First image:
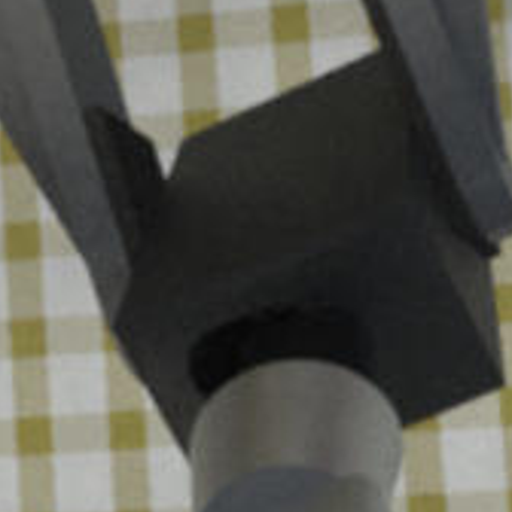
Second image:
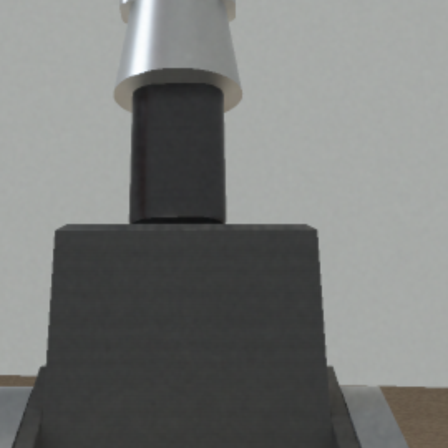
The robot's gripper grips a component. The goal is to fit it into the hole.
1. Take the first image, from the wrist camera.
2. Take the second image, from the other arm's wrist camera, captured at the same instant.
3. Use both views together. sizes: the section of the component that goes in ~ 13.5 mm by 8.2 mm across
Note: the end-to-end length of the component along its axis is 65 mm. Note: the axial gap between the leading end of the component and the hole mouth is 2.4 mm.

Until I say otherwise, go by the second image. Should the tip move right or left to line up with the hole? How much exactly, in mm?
Right, 5.7 mm
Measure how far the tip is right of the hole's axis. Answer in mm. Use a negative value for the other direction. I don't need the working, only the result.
-5.7
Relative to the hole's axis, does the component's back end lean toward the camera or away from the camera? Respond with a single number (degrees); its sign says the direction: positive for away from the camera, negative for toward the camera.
0
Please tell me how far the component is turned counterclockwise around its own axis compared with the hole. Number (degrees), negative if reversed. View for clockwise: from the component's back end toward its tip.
-3
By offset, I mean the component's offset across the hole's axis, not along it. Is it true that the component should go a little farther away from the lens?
No
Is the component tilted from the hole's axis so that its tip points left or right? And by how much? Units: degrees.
0 deg
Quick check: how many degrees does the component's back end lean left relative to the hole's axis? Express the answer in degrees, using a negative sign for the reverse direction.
0
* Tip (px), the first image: [308, 351]
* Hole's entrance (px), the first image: [255, 356]
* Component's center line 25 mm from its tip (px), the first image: [292, 481]
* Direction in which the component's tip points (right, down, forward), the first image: [0.04, -0.28, 0.96]
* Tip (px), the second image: [177, 226]
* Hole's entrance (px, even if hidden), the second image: [219, 241]
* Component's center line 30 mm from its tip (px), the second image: [178, 37]
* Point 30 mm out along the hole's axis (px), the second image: [215, 49]
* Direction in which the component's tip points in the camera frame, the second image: [0.00, 0.89, -0.46]
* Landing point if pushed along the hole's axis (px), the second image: [177, 243]
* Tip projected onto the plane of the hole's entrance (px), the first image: [309, 340]
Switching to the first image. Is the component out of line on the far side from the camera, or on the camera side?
On the camera side, 2.6 mm.
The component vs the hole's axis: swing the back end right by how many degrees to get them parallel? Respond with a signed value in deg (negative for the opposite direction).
0
